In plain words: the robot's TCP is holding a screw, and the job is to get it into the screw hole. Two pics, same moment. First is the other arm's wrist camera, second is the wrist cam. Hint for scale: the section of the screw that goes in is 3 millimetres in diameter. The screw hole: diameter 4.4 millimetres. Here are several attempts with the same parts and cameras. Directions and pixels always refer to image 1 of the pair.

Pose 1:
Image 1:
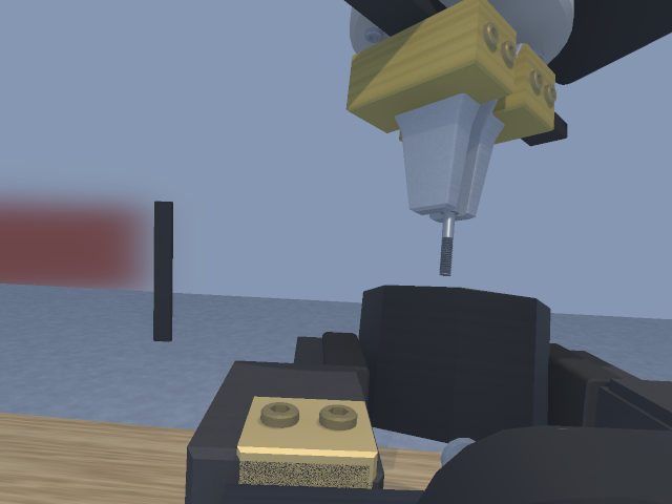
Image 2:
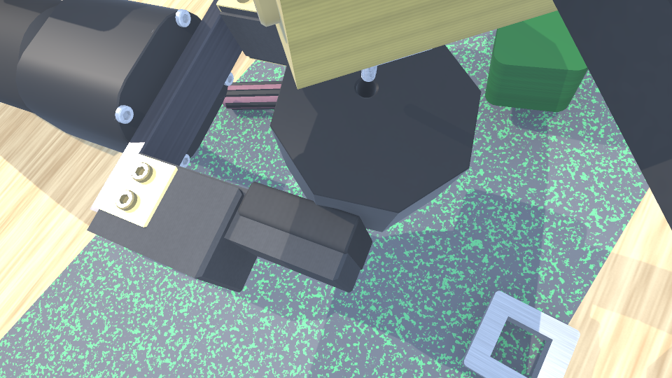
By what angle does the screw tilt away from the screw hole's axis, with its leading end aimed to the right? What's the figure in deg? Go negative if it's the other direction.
0.0
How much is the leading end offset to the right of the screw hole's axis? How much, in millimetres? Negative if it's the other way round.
0
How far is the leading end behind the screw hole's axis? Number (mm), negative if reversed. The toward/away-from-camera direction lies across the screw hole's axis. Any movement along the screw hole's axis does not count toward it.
0
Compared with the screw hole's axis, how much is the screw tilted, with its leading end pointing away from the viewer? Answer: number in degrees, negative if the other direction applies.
0.0

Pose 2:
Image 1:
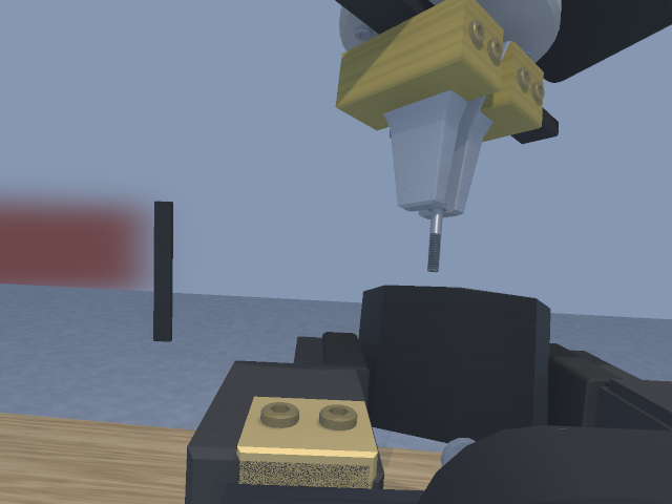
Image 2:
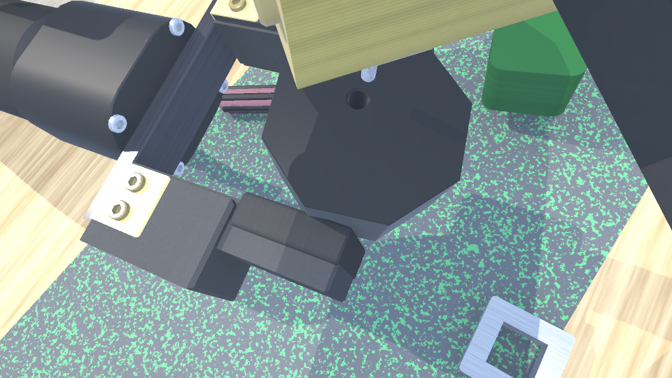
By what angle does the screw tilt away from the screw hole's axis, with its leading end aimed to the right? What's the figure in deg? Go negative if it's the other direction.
0.1
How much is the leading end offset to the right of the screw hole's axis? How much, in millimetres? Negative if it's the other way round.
-3
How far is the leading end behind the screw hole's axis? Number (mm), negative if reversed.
0
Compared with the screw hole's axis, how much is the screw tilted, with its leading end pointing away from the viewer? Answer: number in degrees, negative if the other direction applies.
0.1
